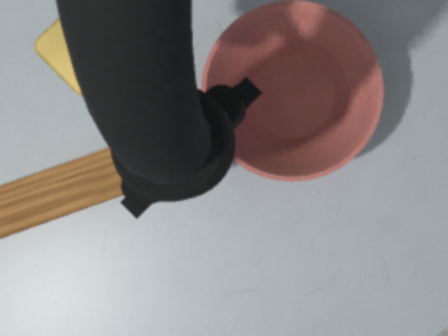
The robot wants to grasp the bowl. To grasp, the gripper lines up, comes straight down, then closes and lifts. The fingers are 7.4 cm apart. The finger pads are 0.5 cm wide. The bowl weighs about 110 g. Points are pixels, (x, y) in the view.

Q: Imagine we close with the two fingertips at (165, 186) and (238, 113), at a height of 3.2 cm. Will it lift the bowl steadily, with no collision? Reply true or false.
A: false
